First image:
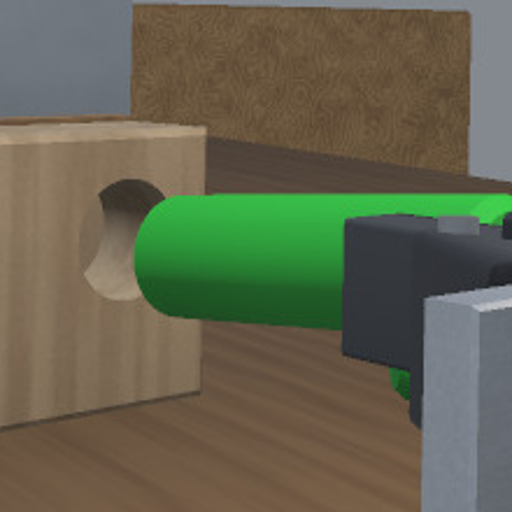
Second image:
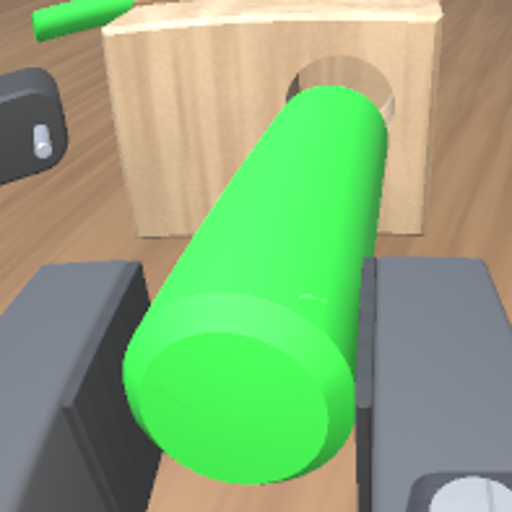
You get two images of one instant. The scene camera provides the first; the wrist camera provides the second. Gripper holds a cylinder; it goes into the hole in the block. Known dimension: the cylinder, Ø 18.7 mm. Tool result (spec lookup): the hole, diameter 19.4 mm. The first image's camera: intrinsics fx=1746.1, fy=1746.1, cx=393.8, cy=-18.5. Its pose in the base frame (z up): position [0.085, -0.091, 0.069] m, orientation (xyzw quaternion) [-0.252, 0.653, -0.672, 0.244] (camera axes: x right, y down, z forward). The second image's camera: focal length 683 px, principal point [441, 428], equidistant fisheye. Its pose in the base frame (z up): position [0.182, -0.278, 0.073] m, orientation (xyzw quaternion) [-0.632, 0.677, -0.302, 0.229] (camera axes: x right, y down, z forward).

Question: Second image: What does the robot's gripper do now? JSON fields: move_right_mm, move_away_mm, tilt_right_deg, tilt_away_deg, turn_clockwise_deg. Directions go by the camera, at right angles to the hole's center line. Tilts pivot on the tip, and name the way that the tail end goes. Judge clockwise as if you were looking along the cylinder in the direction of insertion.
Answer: {"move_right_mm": 0.3, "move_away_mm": -1.3, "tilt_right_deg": 3, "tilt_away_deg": 4, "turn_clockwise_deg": 0}
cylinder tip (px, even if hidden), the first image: [174, 255]
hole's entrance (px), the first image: [128, 239]
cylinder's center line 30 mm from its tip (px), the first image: [304, 260]
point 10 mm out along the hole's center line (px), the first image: [168, 246]
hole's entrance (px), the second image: [339, 106]
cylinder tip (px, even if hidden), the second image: [331, 137]
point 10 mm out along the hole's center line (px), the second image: [335, 126]
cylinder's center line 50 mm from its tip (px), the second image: [275, 285]
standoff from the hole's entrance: 12.4 mm
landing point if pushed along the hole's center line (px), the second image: [336, 113]
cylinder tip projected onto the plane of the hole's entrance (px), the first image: [125, 247]
